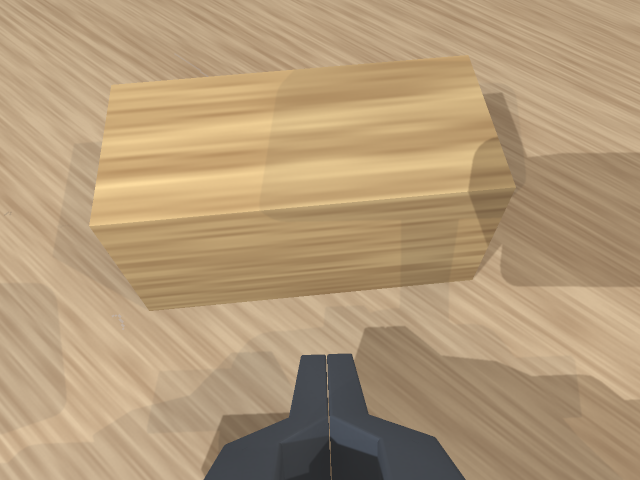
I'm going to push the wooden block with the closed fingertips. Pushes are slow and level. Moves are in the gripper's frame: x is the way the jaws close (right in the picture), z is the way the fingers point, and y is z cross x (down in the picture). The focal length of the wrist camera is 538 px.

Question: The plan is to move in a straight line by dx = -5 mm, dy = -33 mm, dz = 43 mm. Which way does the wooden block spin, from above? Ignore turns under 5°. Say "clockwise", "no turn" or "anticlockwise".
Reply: no turn

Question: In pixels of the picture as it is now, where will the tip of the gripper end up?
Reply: (303, 214)

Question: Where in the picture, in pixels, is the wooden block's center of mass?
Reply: (302, 188)

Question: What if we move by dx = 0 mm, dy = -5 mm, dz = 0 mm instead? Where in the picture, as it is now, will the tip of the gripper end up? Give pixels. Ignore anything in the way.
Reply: (327, 373)

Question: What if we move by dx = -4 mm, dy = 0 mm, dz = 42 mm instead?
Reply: (311, 313)

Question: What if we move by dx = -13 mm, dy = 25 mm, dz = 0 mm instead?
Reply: (284, 471)

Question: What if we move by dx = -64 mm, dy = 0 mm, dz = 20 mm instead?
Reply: (105, 357)

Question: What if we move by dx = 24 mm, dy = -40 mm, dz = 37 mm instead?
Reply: (402, 195)

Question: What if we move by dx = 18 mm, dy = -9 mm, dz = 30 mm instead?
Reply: (384, 302)
